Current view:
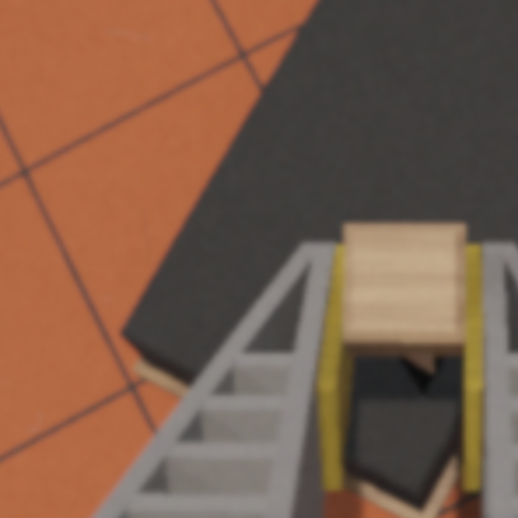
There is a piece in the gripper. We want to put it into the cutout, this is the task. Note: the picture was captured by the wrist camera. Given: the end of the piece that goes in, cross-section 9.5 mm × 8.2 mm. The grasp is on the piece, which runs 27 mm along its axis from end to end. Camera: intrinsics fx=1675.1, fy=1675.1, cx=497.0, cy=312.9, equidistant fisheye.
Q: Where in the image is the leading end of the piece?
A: [411, 334]

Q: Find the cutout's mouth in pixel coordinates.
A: [422, 345]

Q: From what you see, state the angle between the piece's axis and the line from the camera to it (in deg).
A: 12°

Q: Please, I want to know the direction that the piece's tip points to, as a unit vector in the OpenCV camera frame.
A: [-0.02, 0.22, 0.98]

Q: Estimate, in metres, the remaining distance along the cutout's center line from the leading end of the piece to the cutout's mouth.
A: Hard to tell when looking along the axis: probably 0.0000 to 0.0190 m. A side view would settle it.

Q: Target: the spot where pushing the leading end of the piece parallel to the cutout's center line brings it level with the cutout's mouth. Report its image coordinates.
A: [414, 358]

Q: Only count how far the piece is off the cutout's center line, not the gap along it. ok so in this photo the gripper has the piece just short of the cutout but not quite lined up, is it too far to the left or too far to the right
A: too far to the left

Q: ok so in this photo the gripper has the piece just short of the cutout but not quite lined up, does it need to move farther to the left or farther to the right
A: farther to the right

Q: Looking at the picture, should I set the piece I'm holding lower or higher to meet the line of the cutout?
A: higher

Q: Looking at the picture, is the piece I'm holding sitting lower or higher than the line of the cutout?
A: lower

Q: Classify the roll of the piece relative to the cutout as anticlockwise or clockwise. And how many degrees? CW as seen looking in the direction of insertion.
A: Anticlockwise, 28°

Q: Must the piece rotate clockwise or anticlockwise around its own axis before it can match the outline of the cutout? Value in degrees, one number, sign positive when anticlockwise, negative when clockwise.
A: -28
